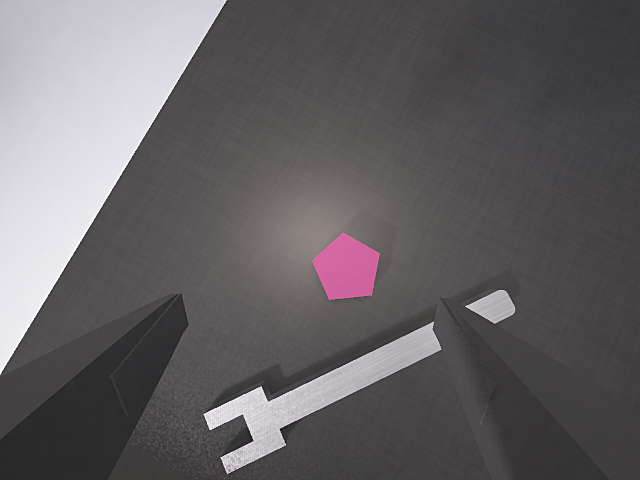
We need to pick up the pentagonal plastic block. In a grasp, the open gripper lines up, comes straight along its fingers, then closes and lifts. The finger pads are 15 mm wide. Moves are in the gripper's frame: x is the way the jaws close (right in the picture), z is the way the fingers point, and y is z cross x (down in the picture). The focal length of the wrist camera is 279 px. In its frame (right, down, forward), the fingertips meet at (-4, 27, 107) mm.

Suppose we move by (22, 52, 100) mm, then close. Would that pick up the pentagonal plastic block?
Yes.

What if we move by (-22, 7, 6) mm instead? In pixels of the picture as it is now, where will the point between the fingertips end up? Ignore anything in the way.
(257, 316)

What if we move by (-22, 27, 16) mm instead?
(265, 335)

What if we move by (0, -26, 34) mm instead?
(312, 217)

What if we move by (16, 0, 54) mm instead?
(343, 250)
